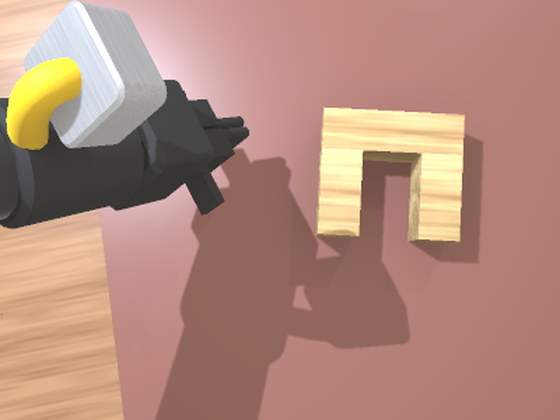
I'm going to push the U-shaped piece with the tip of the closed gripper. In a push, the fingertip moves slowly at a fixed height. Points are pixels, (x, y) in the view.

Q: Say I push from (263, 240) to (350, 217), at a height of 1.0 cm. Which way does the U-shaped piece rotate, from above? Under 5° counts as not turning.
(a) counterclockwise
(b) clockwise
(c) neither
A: a

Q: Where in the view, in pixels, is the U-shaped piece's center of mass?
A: (387, 170)
